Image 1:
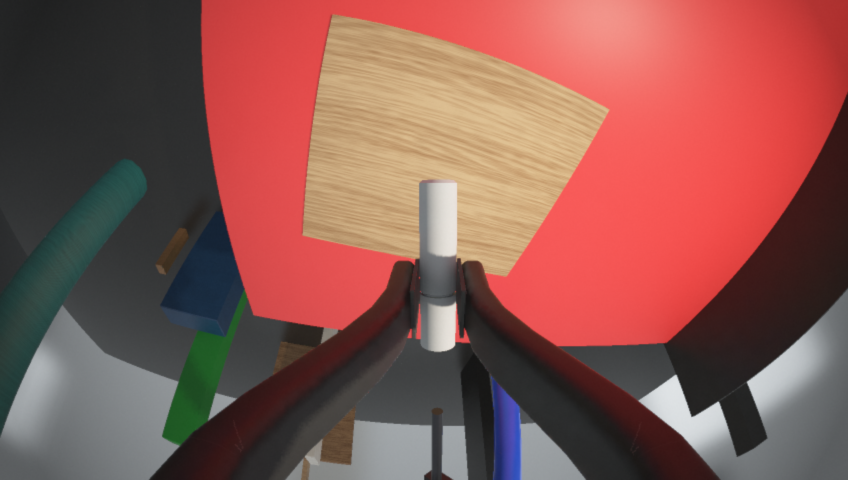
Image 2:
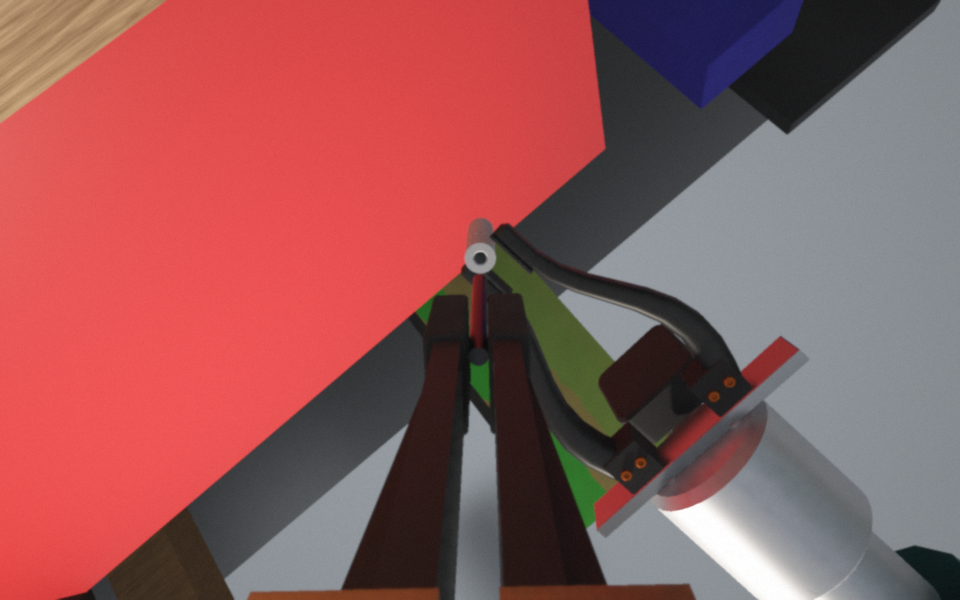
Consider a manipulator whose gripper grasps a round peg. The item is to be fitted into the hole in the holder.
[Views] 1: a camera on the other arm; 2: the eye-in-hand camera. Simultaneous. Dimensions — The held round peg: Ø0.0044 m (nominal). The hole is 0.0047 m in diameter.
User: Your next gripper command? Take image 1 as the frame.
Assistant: It's lined up and straight, so push it straight in.
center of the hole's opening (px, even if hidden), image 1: [437, 343]
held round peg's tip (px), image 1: [437, 411]
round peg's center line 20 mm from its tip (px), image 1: [436, 447]
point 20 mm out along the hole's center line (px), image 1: [437, 391]
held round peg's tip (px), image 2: [479, 280]
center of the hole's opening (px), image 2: [480, 258]
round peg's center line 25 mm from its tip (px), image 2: [479, 304]
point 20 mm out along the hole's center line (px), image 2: [480, 272]
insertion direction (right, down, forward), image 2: [0.00, -0.30, 0.95]
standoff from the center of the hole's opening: 29 mm
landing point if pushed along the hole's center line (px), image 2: [480, 258]
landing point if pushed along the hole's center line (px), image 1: [437, 343]
